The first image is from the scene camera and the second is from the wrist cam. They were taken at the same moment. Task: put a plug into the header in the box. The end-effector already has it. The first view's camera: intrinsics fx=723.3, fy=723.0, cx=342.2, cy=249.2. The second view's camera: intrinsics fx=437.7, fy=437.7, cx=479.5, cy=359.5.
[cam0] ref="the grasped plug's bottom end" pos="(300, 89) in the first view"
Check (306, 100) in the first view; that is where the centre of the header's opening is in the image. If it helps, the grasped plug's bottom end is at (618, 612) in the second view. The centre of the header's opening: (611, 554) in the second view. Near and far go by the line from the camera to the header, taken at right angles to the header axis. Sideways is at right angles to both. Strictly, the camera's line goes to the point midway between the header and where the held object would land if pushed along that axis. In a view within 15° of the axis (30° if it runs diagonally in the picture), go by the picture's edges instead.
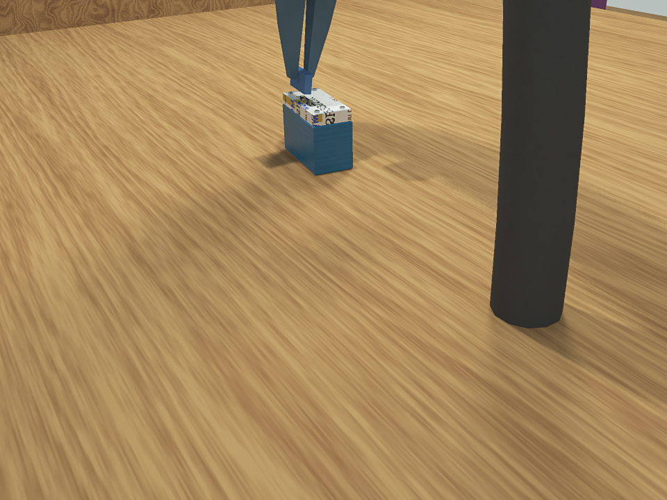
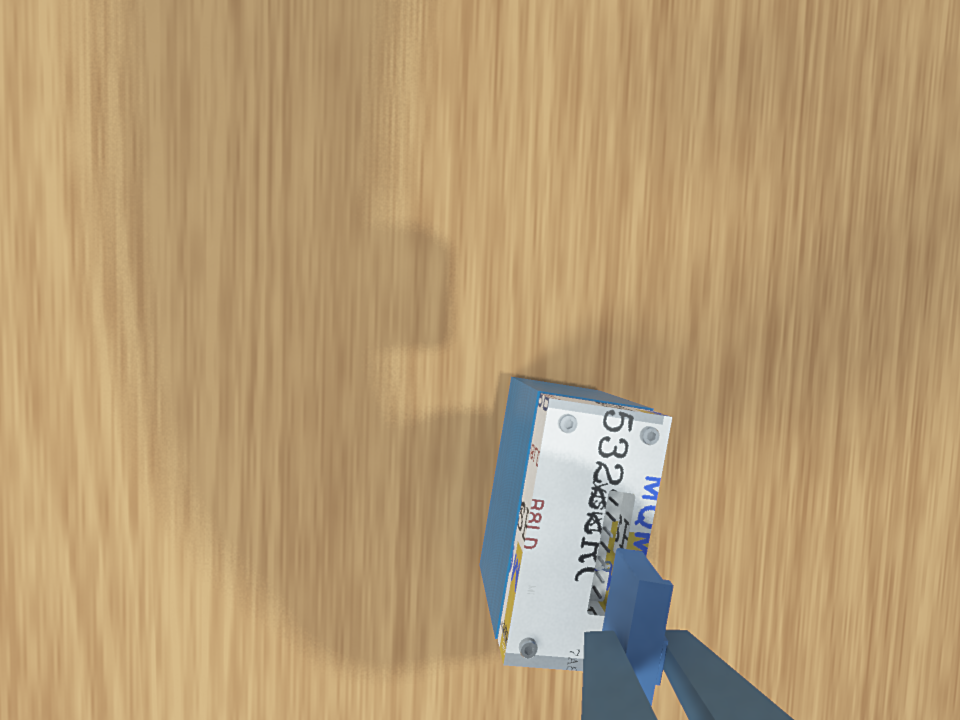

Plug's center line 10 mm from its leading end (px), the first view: (301, 77)
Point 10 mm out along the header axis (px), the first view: (306, 89)
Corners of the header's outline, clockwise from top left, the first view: (295, 96), (303, 95), (318, 105), (310, 106)
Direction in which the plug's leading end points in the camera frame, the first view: [-0.10, 0.90, 0.43]
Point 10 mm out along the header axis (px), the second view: (628, 575)
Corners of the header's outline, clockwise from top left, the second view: (608, 490), (636, 493), (613, 617), (586, 614)
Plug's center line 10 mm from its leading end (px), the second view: (632, 640)
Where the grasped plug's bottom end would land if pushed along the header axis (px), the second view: (607, 596)
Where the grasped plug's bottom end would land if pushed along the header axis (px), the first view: (300, 97)
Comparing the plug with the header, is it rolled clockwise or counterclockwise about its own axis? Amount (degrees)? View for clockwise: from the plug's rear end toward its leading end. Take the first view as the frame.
0 degrees
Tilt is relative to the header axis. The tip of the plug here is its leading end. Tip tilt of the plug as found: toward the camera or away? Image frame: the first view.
As found, the tip is tilted 3° toward the camera.
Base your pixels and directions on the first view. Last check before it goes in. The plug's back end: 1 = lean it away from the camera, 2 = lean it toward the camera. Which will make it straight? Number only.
2
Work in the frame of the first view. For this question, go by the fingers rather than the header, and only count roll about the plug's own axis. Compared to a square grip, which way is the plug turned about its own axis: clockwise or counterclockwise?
Clockwise
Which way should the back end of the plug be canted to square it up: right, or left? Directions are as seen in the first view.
It should be canted left.
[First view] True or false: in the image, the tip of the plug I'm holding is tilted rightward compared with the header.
False
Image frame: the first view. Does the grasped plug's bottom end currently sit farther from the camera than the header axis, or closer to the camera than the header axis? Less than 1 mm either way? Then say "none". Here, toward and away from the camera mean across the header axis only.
Farther
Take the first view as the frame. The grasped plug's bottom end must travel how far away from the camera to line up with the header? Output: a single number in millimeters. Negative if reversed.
-10.2
